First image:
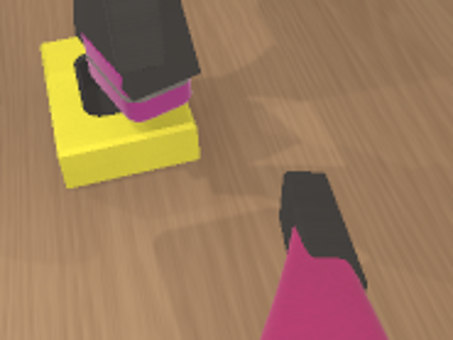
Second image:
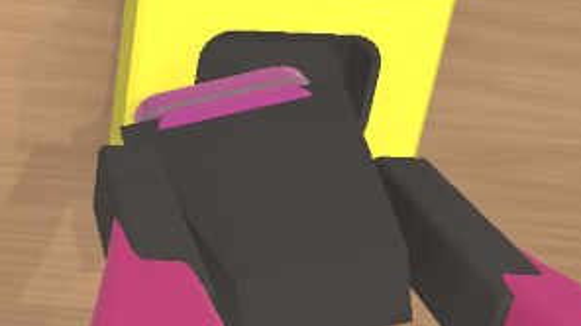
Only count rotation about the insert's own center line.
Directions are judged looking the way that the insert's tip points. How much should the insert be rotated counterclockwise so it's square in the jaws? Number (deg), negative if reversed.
-17
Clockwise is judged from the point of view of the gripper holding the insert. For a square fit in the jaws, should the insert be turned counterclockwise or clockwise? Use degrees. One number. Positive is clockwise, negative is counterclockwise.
17
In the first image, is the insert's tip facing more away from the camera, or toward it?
away
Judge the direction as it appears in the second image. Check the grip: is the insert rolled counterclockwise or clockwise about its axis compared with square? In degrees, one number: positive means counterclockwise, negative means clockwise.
17
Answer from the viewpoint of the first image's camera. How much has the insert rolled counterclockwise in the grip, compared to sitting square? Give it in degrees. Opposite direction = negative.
17
